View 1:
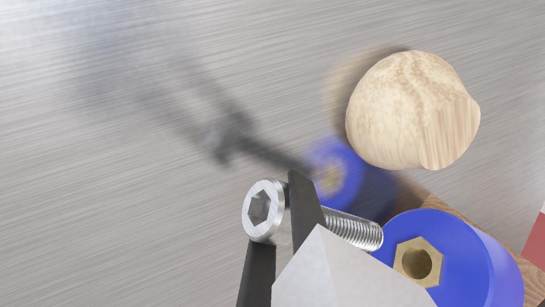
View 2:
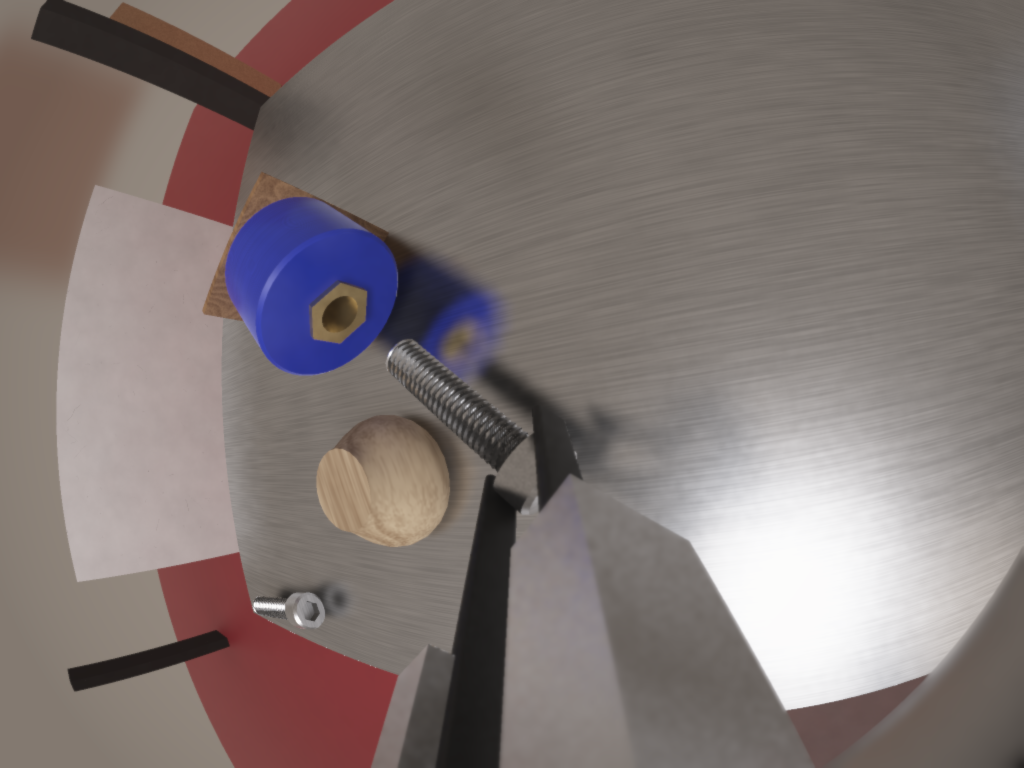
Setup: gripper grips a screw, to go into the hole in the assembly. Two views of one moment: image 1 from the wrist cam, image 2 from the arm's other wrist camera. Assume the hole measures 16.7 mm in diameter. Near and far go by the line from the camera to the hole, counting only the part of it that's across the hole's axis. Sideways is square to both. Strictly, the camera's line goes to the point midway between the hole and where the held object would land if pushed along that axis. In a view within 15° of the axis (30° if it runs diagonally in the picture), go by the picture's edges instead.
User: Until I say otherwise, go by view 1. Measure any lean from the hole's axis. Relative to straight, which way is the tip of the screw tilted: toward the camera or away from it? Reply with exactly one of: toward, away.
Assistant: away
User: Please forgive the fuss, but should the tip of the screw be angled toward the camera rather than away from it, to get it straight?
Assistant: Yes
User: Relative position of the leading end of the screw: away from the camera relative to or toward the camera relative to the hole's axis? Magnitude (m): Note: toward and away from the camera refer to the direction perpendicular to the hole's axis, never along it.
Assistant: away, 0.011 m
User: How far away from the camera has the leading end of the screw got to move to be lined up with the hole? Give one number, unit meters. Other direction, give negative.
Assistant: -0.011
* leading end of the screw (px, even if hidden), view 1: (370, 236)
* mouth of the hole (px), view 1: (416, 262)
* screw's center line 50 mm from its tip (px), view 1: (305, 219)
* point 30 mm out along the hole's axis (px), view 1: (386, 253)
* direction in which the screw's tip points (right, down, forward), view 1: [0.75, 0.30, 0.59]
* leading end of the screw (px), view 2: (401, 356)
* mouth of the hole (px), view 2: (340, 314)
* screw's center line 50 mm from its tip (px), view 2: (492, 436)
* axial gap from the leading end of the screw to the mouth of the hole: 0.029 m
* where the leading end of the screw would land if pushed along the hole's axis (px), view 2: (362, 319)
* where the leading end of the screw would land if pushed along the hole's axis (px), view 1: (399, 246)
